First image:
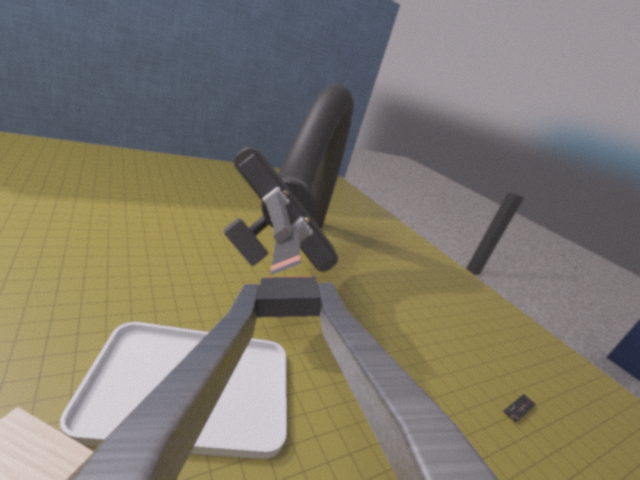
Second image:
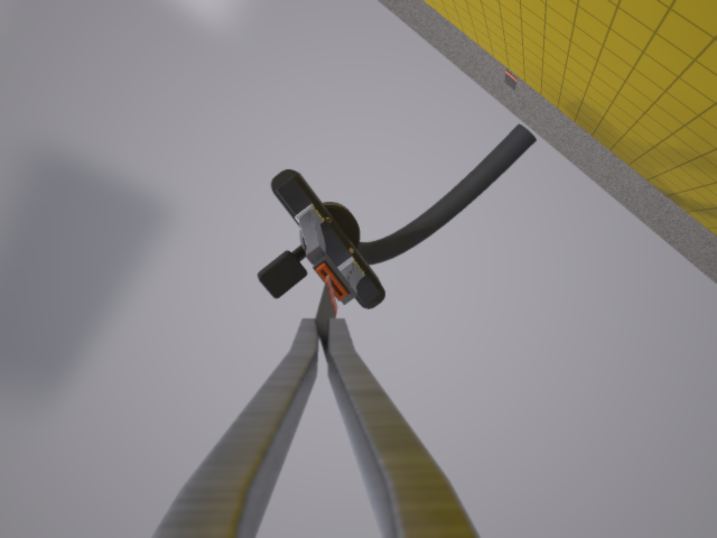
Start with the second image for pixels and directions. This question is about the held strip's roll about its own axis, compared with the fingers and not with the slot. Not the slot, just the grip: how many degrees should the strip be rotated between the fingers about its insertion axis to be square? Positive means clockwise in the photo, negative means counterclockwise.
15.4°

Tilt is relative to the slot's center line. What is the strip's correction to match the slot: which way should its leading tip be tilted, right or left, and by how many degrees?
Left, 4.8 degrees

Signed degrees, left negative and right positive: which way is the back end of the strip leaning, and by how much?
-4.8°

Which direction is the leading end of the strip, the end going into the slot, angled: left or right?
right

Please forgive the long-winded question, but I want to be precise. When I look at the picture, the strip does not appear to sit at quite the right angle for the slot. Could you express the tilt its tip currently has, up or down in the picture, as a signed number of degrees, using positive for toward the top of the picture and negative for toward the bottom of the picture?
+3.5°

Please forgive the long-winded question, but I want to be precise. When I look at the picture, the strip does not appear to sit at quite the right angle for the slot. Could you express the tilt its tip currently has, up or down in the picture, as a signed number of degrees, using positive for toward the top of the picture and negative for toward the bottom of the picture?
+3.5°

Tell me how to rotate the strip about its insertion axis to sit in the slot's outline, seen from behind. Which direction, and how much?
Counterclockwise, 22.3 degrees

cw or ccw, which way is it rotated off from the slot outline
cw

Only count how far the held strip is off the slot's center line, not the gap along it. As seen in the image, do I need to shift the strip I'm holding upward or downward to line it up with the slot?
downward
